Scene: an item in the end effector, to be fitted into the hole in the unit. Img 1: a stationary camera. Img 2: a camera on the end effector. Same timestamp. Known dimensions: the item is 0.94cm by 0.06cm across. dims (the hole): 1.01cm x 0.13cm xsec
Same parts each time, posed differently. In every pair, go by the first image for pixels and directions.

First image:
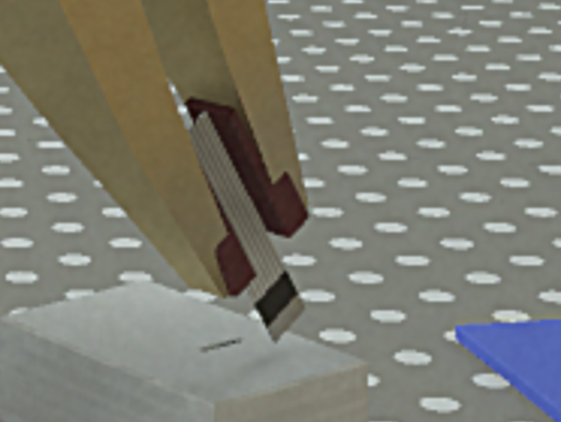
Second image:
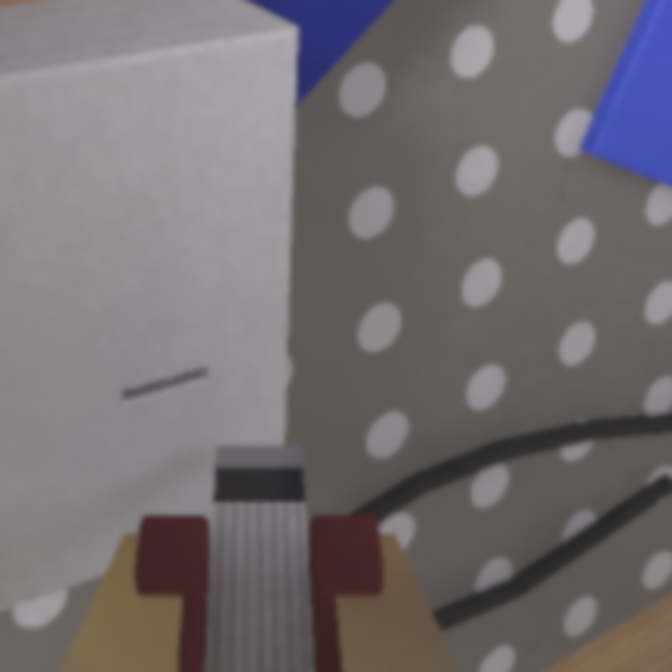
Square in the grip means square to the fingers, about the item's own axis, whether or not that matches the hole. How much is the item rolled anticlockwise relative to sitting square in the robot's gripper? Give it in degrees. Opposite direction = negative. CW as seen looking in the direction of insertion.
0
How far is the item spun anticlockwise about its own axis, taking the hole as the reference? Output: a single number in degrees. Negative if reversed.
1
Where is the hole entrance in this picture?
(221, 344)
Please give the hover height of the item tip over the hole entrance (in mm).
4.1

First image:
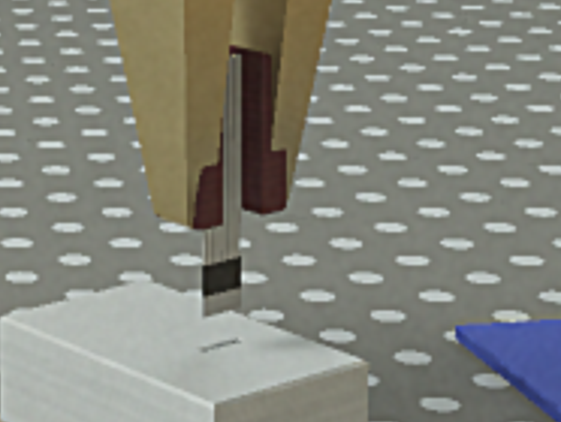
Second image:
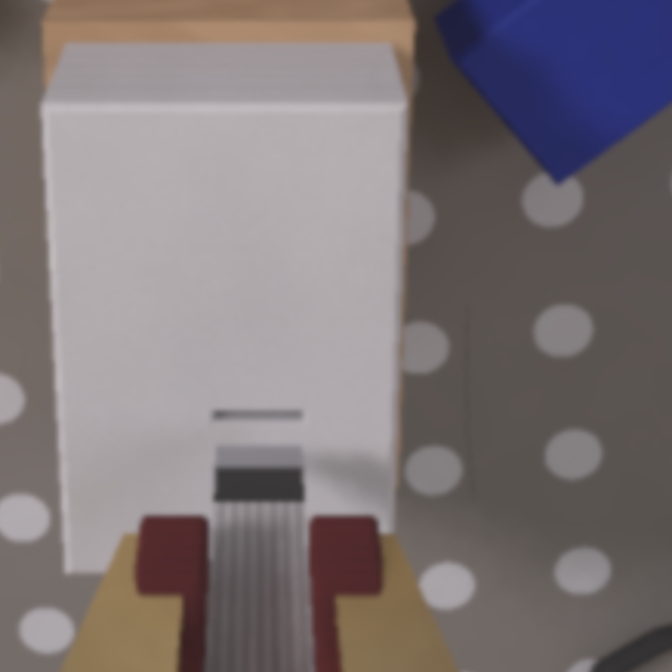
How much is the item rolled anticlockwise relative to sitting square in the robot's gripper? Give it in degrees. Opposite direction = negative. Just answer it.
0
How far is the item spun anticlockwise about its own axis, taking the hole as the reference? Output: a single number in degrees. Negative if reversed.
0
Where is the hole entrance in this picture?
(221, 344)
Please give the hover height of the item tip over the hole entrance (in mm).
6.2

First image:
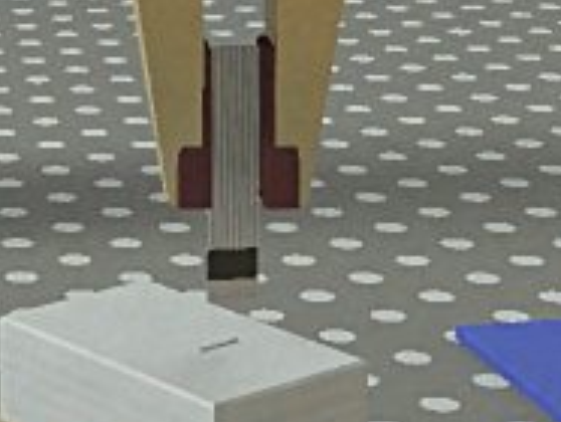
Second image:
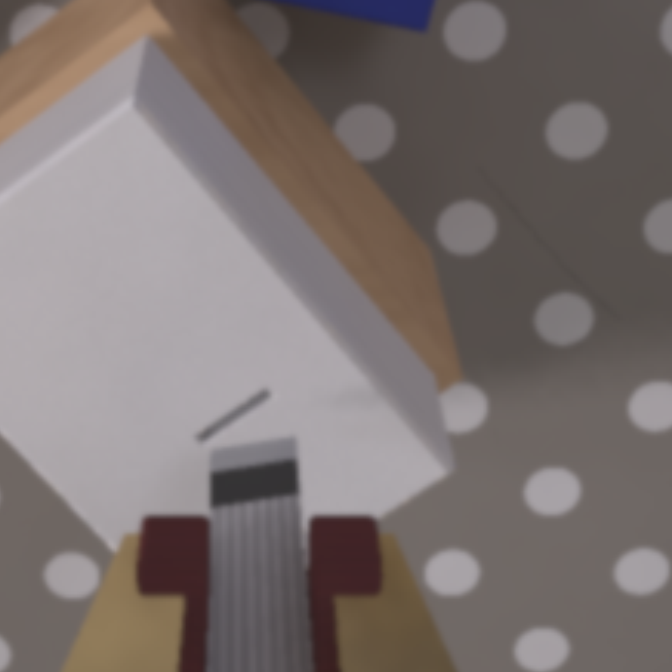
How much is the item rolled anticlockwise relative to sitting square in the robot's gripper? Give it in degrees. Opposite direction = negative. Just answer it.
10
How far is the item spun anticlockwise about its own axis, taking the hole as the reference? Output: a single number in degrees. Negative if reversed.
-28
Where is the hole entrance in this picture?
(221, 344)
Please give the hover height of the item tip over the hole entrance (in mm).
8.2
